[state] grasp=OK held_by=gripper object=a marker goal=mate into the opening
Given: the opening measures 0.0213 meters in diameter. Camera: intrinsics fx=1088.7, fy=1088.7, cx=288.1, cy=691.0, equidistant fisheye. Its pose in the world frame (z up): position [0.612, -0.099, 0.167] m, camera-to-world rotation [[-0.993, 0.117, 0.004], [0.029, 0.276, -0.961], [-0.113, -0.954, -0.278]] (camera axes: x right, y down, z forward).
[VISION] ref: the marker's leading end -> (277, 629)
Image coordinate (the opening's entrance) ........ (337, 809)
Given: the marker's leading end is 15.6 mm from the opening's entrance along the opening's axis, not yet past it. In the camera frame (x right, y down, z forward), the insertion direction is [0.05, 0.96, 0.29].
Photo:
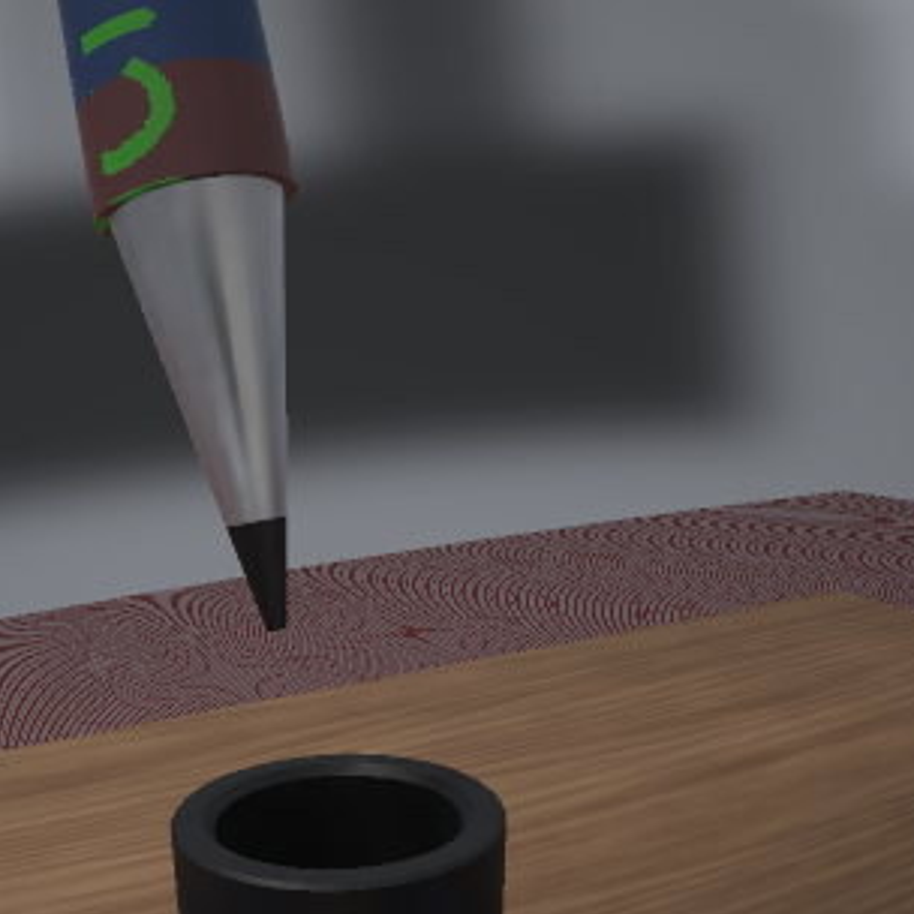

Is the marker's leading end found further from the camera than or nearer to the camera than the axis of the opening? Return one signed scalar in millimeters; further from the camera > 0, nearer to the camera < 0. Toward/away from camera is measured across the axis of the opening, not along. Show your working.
Leading end at (277, 629), opening at (337, 809)
Gap along the axis ≈ 15.6 mm
Pushed straight in, it lands at (286, 804)
Its miss has a component of 8.0 px further from the camera
Scale that way ≈ 4.48 px/mm
Offset = 8.0 / 4.48 = 1.8 mm
=> 1.8
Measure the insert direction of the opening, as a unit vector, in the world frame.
[0.07, -0.01, -1.00]
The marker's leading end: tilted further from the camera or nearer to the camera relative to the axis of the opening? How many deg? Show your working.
If it were straight, the marker would be seen about 77° from end-on
It's seen about 85° from end-on
Its rear end leans 85 - 77 = 8° further from the camera, so its leading end points nearer to the camera
=> 8° nearer
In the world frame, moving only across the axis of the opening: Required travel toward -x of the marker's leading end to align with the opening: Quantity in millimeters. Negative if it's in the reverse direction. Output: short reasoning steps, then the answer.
Move to the right ≈ 4.4 mm, along [-1.00, 0.03, -0.07]
Move further from the camera ≈ -1.8 mm, along [-0.03, -1.00, 0.01]
x: 4.4 × -1.0 + -1.8 × -0.03 = -4.3 mm
=> 4.3
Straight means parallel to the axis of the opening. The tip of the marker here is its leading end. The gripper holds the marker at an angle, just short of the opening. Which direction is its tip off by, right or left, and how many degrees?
Right, 8 degrees
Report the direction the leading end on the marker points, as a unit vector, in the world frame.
[-0.07, 0.13, -0.99]
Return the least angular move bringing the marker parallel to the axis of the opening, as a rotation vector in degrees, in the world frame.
[-8, -8, 0]
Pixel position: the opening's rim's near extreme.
(343, 863)
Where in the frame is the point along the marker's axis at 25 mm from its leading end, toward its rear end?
(220, 334)
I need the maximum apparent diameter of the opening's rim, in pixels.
248
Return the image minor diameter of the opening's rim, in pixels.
97
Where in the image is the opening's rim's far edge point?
(333, 766)
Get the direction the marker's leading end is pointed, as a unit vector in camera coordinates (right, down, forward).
[0.19, 0.97, 0.15]
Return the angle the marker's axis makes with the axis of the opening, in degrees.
11
